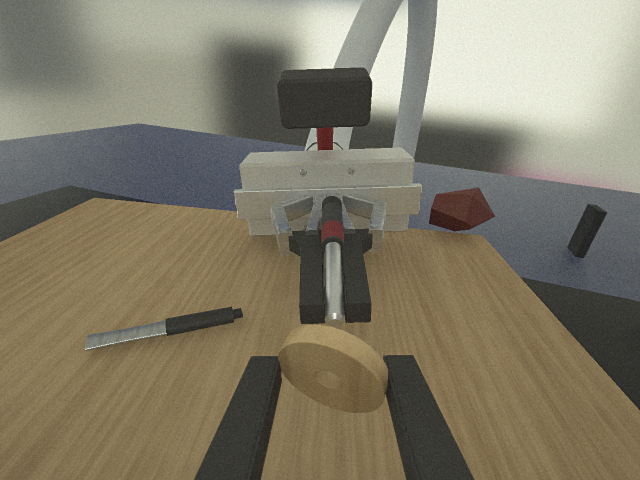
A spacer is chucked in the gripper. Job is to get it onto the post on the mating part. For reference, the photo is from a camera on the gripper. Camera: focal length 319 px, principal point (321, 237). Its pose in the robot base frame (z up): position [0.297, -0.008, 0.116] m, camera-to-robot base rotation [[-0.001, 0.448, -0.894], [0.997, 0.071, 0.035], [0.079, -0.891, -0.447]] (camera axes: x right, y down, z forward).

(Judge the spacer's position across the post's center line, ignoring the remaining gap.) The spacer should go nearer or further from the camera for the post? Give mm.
Further, 3.2 mm.
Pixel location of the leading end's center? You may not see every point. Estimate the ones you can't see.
(335, 361)
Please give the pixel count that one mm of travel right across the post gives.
2.7
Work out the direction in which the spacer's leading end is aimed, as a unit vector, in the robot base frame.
[-0.92, 0.34, 0.20]
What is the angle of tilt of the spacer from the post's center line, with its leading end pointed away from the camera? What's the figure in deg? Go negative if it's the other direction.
0
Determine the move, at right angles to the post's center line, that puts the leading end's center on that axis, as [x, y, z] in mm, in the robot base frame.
[-0.5, 0.5, -3.1]
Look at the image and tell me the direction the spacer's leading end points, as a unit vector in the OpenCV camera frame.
[0.35, -0.57, 0.74]
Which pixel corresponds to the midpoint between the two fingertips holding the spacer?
(331, 368)
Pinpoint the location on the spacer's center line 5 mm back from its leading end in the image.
(330, 374)
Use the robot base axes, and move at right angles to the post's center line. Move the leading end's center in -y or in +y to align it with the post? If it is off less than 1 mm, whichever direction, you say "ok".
ok
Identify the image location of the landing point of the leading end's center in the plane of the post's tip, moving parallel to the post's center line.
(334, 317)
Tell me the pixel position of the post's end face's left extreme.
(328, 323)
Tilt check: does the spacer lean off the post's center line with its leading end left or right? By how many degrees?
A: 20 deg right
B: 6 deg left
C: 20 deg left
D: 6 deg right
A
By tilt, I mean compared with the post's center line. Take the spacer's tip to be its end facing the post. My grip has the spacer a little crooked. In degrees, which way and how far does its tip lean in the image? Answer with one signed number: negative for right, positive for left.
-20°
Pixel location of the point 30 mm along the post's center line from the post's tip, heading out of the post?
(336, 404)
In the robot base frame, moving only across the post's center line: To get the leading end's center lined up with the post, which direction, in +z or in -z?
-z
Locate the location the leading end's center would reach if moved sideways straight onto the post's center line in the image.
(335, 366)
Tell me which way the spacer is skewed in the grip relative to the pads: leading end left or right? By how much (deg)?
20 deg right
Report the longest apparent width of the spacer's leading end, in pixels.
109
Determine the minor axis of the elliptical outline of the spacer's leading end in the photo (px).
57
